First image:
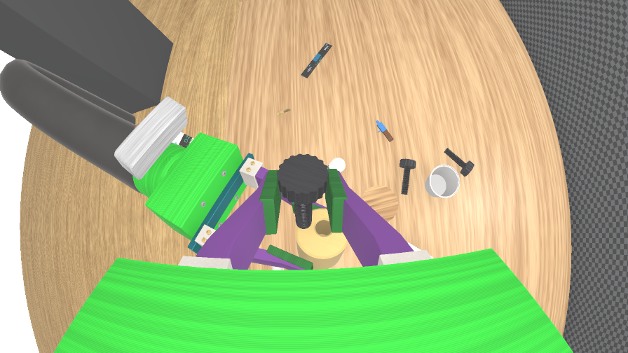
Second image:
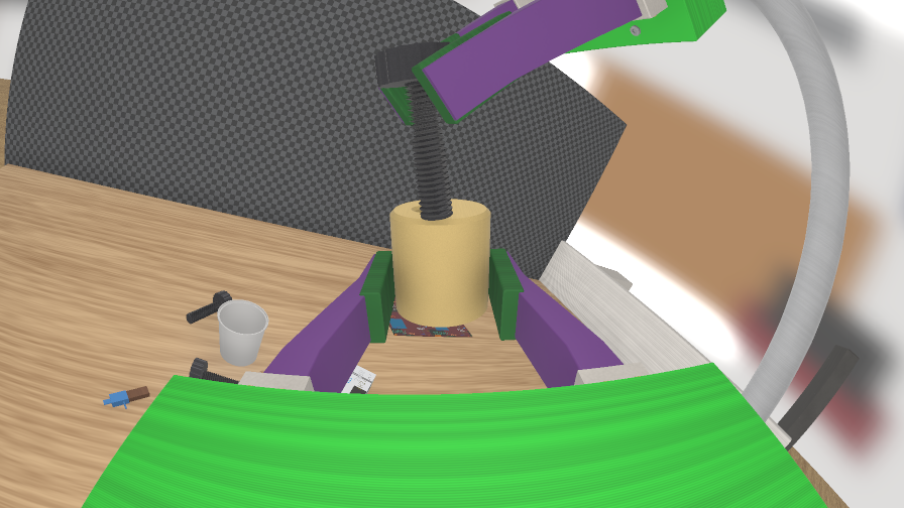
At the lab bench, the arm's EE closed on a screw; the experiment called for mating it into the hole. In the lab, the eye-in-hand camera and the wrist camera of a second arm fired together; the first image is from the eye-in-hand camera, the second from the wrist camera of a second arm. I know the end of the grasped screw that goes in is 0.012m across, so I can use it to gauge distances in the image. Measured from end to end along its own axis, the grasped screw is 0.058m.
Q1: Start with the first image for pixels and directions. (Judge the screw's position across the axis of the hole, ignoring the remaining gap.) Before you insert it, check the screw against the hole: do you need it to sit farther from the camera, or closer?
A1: Closer
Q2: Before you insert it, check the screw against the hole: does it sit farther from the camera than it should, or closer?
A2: Farther
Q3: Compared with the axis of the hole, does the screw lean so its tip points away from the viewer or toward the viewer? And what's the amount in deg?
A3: Toward, 6 degrees
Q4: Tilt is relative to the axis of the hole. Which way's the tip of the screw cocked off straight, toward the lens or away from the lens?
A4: Toward
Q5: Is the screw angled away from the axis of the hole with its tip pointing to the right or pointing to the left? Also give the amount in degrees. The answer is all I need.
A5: 0 degrees
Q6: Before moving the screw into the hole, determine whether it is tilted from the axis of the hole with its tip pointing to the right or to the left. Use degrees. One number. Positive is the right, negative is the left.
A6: 0
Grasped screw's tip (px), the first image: (303, 222)
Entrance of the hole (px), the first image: (324, 227)
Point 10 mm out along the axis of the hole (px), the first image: (324, 222)
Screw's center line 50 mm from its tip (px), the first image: (302, 181)
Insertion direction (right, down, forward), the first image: [-0.03, 0.54, 0.84]
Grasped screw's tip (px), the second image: (436, 215)
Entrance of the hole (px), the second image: (430, 208)
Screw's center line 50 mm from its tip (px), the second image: (420, 73)
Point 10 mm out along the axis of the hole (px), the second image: (429, 183)
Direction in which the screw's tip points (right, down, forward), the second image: [0.10, 0.92, 0.38]
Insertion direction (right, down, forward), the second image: [0.01, 0.94, 0.34]
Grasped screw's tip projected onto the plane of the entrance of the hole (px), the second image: (436, 217)
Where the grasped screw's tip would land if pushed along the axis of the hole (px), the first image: (303, 222)
